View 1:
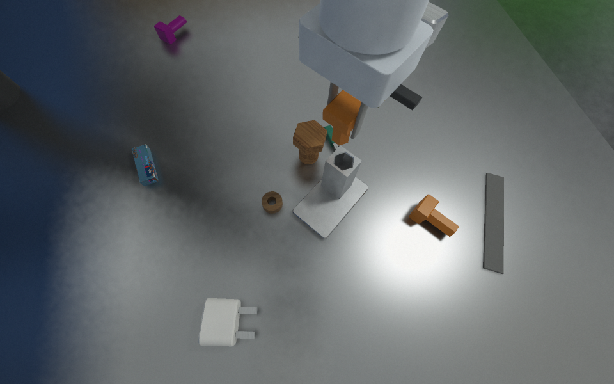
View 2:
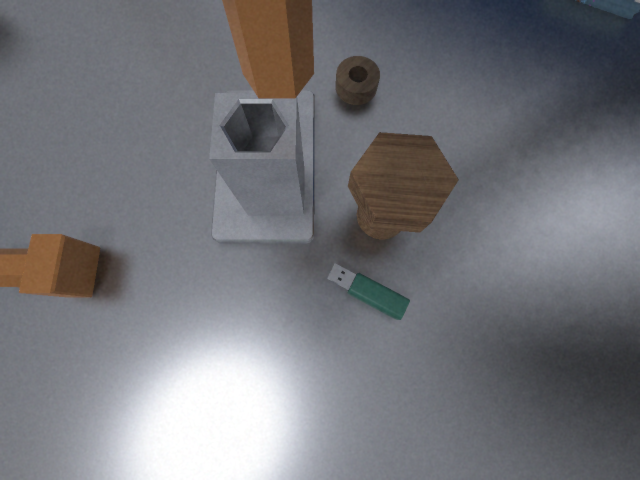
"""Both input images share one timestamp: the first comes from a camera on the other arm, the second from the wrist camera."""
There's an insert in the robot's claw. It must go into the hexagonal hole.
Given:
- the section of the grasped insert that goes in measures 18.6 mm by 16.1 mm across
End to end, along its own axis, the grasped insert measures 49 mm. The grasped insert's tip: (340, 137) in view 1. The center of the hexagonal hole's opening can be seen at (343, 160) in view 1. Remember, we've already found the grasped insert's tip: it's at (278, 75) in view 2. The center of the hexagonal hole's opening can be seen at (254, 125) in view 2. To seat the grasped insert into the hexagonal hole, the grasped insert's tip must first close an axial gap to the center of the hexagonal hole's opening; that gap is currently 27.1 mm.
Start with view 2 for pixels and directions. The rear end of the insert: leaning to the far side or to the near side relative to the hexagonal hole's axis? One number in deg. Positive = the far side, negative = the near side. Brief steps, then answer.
Lower end at (278, 75)
10 mm back along its center line: (273, 40)
If it were straight, that would be at (273, 44)
The difference has a component of 3.8 px to the far side
At about 3.57 px/mm, that's 3.8 / 3.57 = 1.1 mm
Its rear end leans asin(1.1 / 10) = 6° that way, so its lower end points to the near side
=> +6

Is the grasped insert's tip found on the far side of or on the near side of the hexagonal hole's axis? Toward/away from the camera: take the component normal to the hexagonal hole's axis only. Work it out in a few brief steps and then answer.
View 2: lower end at (278, 75), hexagonal hole at (254, 125)
View 1: lower end at (340, 137), hexagonal hole at (343, 160)
Let g be the gap along the axis, d the offset away from view 2's camera, and s the offset to the right in view 2
s ≈ 10.7 mm
In view 2 it looks 9.8 mm out along the axis: 0.57 g + 0.82 d - 0.06 s = 9.8
In view 1 it looks 20.6 mm out along the axis: 0.52 g - 0.84 d + 0.12 s = 20.6
Solving: g = 27.2 mm, d = -6.2 mm
=> near side
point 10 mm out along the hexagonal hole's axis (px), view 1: (345, 155)
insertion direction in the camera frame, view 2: [0.00, 0.24, 0.97]
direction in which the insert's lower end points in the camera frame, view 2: [0.01, 0.34, 0.94]
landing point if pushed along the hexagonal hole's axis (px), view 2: (288, 133)
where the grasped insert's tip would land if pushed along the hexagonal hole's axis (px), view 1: (336, 152)

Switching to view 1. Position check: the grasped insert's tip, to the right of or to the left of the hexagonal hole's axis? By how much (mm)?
left, 9.5 mm
